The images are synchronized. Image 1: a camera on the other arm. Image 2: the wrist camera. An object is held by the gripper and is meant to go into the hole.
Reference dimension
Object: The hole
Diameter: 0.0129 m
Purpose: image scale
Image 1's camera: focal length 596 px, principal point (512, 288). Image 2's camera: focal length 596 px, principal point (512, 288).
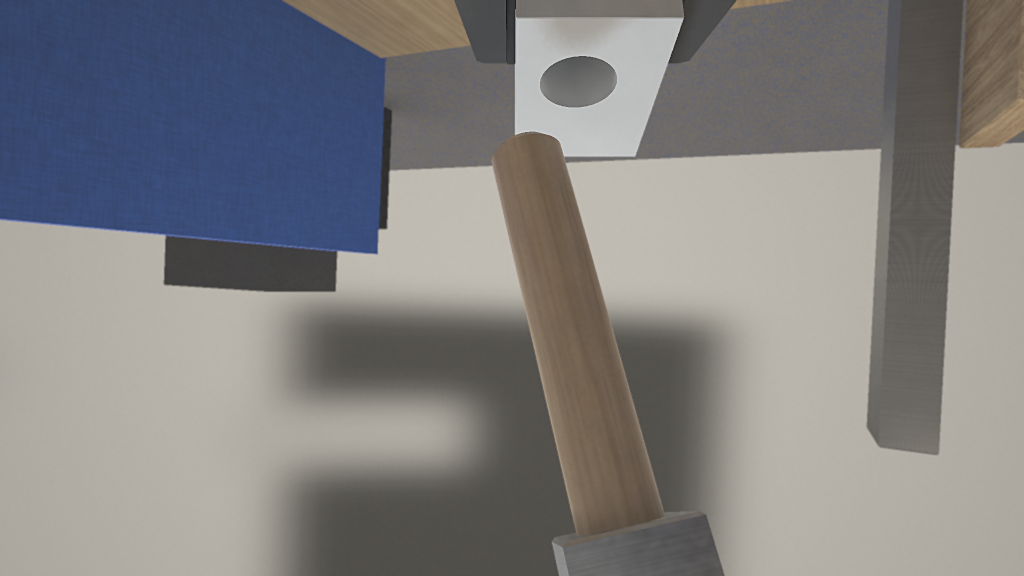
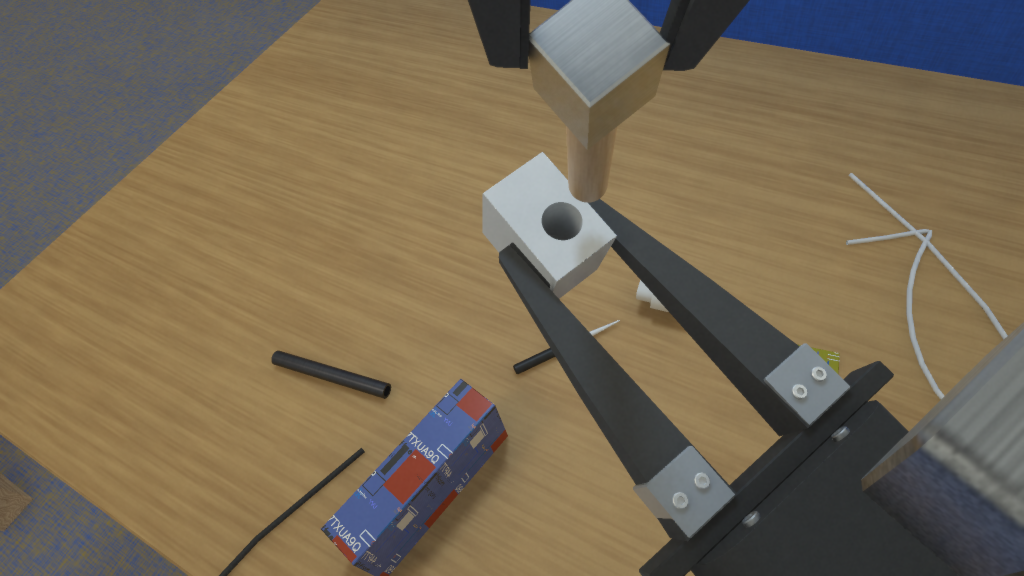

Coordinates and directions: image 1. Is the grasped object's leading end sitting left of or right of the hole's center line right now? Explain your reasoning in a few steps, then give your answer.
Tip at (524, 147), hole at (578, 83)
Gap along the axis ≈ 11.8 mm
Pushed straight in, it lands at (523, 88)
Its miss has a component of 54.4 px left
Scale that way ≈ 5.94 px/mm
Offset = 54.4 / 5.94 = 9.2 mm
Answer: left

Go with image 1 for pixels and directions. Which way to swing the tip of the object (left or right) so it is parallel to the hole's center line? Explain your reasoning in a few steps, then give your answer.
Tip at (524, 147)
50 mm back along its center line: (603, 458)
If it were straight, that would be at (527, 467)
The difference has a component of 76.7 px right
At about 7.5 px/mm, that's 76.7 / 7.5 = 10.2 mm
Its tail end leans asin(10.2 / 50) = 12° that way, so its tip points left
Answer: right
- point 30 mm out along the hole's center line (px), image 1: (585, 246)
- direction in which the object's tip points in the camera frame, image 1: [-0.20, -0.91, 0.35]
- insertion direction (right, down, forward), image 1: [0.00, -0.94, 0.34]
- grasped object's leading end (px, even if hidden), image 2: (587, 185)
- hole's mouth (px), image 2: (562, 221)
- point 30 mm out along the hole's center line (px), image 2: (576, 176)
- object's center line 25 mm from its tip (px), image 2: (589, 154)
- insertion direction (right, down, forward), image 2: [-0.05, 0.28, 0.96]
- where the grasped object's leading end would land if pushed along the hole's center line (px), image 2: (581, 201)
